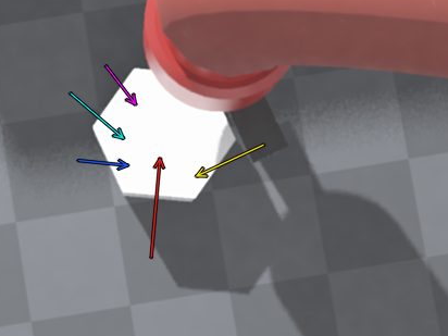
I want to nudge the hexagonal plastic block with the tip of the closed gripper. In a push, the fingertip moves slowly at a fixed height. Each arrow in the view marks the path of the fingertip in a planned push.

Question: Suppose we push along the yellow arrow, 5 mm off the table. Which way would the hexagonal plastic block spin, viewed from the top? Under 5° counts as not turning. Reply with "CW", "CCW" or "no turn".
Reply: CW
